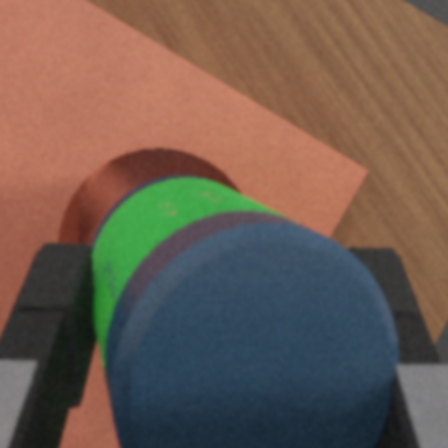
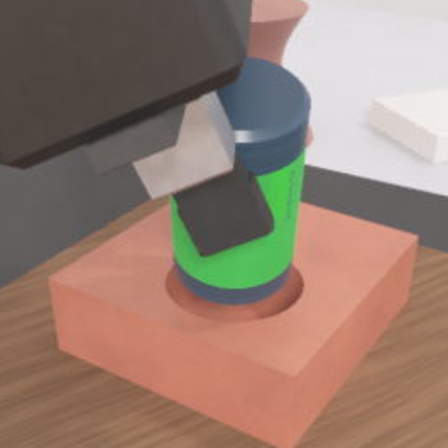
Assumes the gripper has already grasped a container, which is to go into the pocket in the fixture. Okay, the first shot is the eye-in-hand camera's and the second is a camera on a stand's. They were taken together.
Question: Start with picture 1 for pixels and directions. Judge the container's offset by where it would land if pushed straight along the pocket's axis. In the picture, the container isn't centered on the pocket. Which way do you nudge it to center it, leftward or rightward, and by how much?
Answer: Leftward, 5.1 mm
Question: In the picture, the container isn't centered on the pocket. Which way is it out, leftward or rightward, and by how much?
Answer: Rightward, 5.1 mm
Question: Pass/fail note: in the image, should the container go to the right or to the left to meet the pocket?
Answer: To the left
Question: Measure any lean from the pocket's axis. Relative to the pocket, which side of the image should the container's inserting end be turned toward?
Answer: Right
